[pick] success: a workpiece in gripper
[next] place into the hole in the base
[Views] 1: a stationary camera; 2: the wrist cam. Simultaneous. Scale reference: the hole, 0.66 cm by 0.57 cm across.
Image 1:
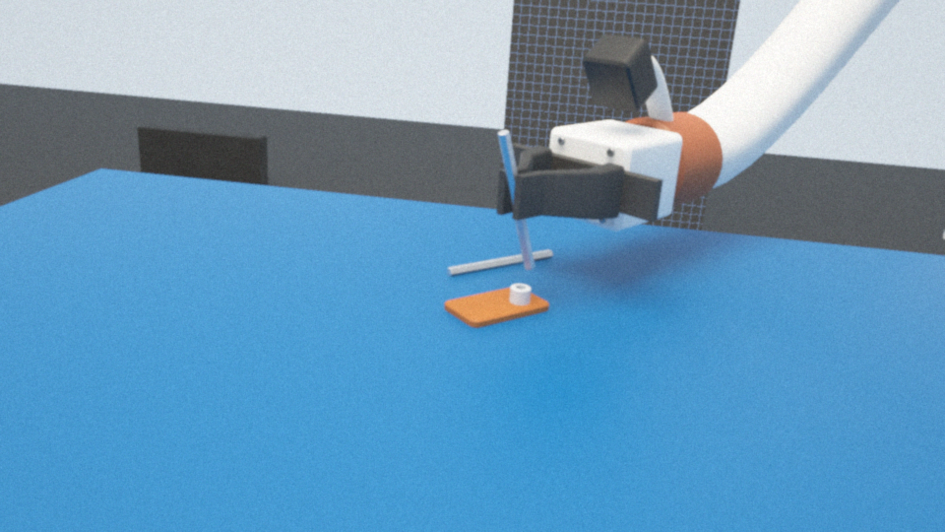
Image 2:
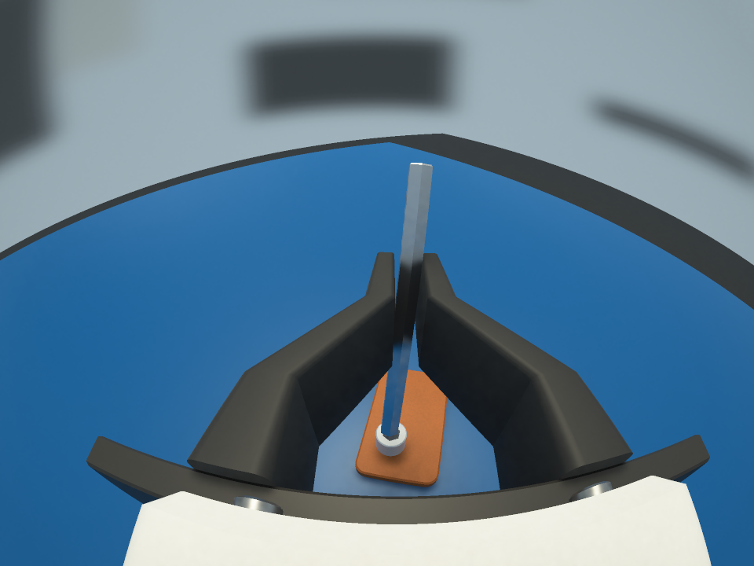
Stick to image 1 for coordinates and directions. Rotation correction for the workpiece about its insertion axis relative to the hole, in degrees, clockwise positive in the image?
+11
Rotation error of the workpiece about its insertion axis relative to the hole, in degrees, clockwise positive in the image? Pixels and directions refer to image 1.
-11
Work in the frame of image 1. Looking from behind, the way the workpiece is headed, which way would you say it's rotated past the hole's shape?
Counterclockwise.
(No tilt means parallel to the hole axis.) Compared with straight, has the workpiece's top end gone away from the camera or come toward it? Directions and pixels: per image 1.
Toward
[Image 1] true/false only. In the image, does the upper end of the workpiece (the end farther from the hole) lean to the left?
true
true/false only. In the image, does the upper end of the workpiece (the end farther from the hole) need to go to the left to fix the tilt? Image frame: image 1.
false
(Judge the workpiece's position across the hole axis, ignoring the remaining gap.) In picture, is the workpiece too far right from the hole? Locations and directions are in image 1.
Yes
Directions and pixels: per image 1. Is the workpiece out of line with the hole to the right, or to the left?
right
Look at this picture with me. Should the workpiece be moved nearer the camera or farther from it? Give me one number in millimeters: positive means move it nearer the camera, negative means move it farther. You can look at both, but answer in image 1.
+3.1 mm
